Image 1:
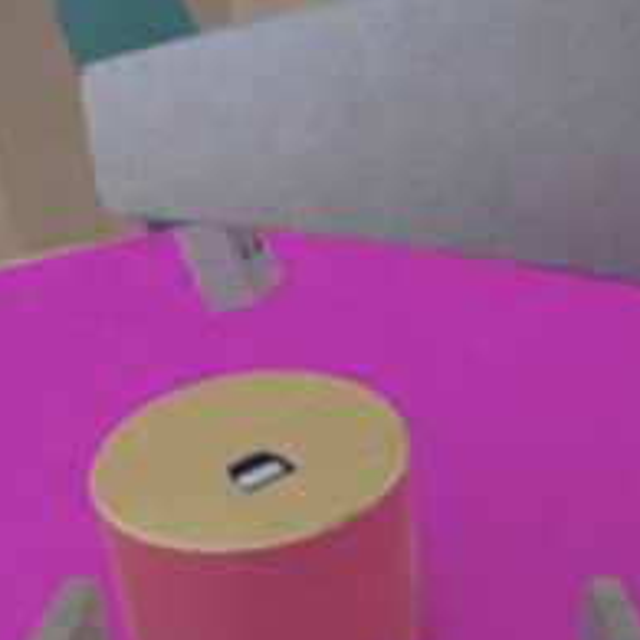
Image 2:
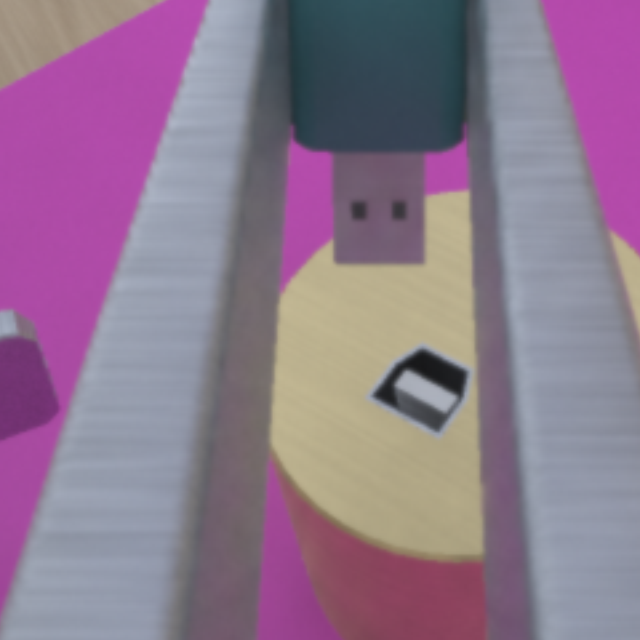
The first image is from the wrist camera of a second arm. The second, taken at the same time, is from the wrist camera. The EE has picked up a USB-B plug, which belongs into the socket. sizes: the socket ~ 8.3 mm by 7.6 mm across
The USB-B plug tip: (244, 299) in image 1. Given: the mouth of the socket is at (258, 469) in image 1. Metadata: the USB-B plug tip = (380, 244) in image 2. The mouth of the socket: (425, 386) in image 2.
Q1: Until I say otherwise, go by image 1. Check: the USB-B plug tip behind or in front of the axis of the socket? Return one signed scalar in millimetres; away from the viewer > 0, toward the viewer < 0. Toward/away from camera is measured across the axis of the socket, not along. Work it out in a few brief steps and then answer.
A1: Image 1: tip at (244, 299), socket at (258, 469)
Image 2: tip at (380, 244), socket at (425, 386)
Let g be the gap along the axis, d the offset away from image 1's camera, and s the offset to the right in image 1
s ≈ 1.3 mm
In image 1 it looks 21.0 mm out along the axis: 0.84 g + 0.55 d = 21.0
In image 2 it looks -1.6 mm across the axis (right is positive): 0.95 d + 0.32 s = -1.6
Solving: g = 26.4 mm, d = -2.1 mm
Answer: -2.1

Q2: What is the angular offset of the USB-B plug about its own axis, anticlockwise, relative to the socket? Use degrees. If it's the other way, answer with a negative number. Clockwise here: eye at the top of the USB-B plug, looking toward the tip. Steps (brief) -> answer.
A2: Across its tip, its midline runs from (220, 306) to (269, 292)
Matched to the socket, that would run from (231, 299) to (258, 299)
So it's rolled about 35° anticlockwise
Answer: +35

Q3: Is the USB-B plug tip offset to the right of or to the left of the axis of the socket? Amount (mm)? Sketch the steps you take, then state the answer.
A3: Tip at (244, 299), socket at (258, 469)
Gap along the axis ≈ 26.5 mm
Pushed straight in, it lands at (269, 476)
Its miss has a component of 9.9 px to the right
Scale that way ≈ 7.42 px/mm
Offset = 9.9 / 7.42 = 1.3 mm
Answer: right, 1.3 mm

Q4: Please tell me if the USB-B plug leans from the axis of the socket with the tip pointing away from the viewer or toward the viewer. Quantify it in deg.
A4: toward, 15°

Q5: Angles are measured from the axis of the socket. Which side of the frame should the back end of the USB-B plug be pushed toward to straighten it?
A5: Right

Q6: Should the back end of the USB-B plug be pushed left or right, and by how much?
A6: Right, 14°
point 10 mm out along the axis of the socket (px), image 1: (249, 406)
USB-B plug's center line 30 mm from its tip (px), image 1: (149, 74)
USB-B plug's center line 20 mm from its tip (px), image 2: (378, 41)
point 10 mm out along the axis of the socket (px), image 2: (414, 329)
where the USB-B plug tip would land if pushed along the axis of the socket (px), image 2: (412, 406)

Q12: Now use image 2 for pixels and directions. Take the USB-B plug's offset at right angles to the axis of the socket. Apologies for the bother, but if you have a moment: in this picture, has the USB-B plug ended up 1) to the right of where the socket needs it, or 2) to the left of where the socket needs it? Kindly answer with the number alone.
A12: 2
